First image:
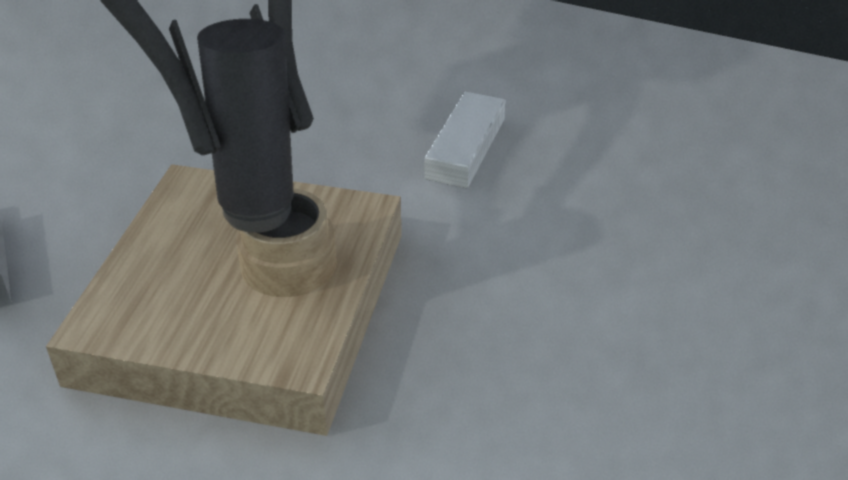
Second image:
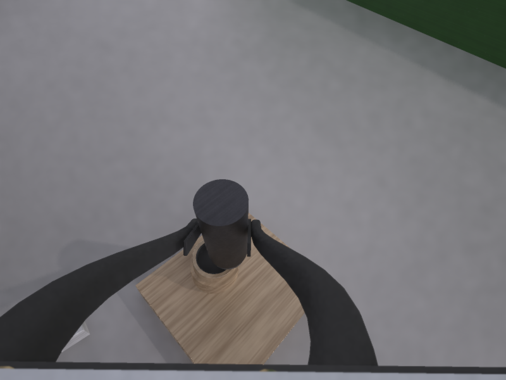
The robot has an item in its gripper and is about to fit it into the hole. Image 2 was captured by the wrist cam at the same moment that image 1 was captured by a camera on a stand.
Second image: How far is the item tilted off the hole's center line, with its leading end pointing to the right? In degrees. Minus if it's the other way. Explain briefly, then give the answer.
Leading end at (228, 254)
50 mm back along its center line: (223, 218)
If it were straight, that would be at (230, 211)
The difference has a component of 7.4 px to the left
At about 1.83 px/mm, that's 7.4 / 1.83 = 4.0 mm
Its upper end leans asin(4.0 / 50) = 5° that way, so its leading end points to the right
Answer: 5

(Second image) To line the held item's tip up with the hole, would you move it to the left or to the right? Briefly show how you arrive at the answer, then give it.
Leading end at (228, 254), hole at (214, 256)
Gap along the axis ≈ 3.6 mm
Pushed straight in, it lands at (228, 256)
Its miss has a component of 13.7 px to the right
Scale that way ≈ 1.43 px/mm
Offset = 13.7 / 1.43 = 9.6 mm
Answer: left

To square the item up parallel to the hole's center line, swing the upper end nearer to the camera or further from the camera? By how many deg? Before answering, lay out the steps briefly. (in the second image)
If it were straight, the item would be seen about 27° from end-on
It's seen about 22° from end-on
Its upper end leans 27 - 22 = 5° nearer to the camera, so its leading end points further from the camera
Answer: 5 deg further

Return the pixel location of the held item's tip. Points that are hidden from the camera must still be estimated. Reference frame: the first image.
(257, 215)

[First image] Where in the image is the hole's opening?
(282, 214)

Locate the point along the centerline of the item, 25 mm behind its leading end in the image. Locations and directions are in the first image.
(251, 153)

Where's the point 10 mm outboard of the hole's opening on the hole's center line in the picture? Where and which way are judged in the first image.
(280, 192)

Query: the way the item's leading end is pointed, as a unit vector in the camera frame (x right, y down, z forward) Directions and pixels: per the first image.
[-0.01, 0.83, 0.56]

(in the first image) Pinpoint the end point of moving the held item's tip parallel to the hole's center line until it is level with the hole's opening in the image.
(258, 223)

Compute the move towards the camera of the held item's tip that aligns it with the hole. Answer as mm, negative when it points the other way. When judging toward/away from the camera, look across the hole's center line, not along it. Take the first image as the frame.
-3.6
